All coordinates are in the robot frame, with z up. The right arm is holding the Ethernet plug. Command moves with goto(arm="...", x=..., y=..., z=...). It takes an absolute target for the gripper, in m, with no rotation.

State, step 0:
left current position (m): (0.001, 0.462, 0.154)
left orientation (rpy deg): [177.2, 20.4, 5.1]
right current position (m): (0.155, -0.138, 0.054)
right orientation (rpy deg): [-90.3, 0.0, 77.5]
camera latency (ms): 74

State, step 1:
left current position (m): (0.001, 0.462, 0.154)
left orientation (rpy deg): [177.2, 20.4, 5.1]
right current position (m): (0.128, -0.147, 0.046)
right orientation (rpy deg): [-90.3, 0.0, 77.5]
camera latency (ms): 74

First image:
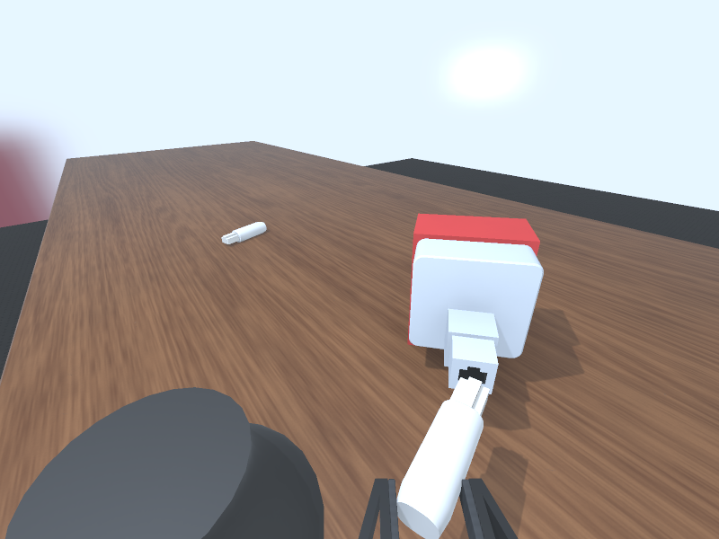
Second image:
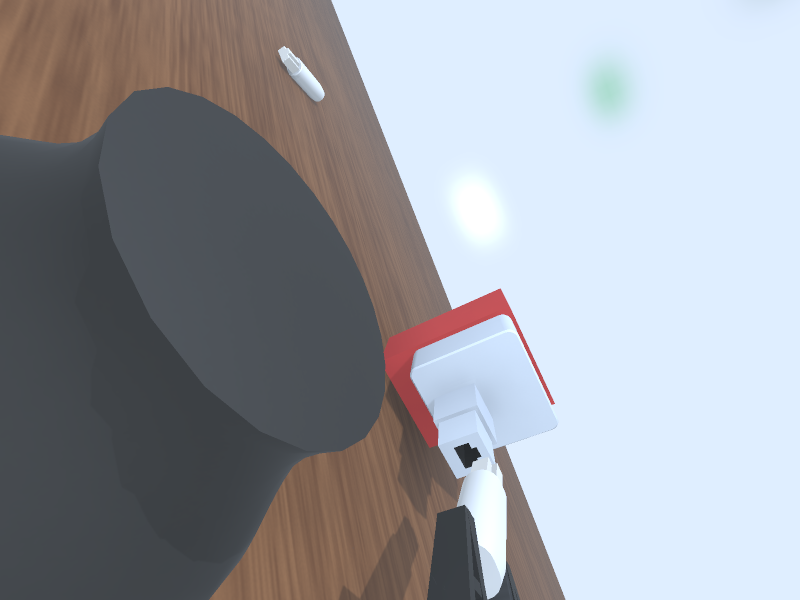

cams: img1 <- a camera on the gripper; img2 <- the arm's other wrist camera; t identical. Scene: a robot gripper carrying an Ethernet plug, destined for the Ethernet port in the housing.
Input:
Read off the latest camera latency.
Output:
74 ms
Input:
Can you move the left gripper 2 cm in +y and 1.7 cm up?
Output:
goto(arm="left", x=0.001, y=0.482, z=0.171)
